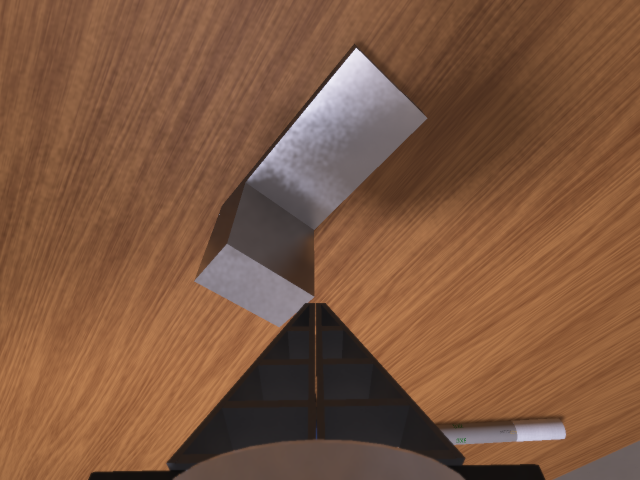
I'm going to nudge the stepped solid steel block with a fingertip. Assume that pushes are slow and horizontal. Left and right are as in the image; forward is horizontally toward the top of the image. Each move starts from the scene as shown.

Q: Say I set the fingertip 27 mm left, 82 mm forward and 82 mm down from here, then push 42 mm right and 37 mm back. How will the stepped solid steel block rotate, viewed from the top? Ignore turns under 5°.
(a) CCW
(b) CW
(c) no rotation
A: b

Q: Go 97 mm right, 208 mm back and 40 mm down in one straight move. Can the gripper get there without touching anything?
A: Yes

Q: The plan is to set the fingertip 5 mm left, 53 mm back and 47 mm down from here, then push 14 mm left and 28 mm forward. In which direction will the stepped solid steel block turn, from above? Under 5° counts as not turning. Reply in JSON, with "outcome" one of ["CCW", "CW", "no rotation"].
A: {"outcome": "CW"}

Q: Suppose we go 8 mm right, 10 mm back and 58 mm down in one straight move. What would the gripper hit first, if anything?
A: The stepped solid steel block

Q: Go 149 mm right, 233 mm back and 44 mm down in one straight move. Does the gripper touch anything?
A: No.
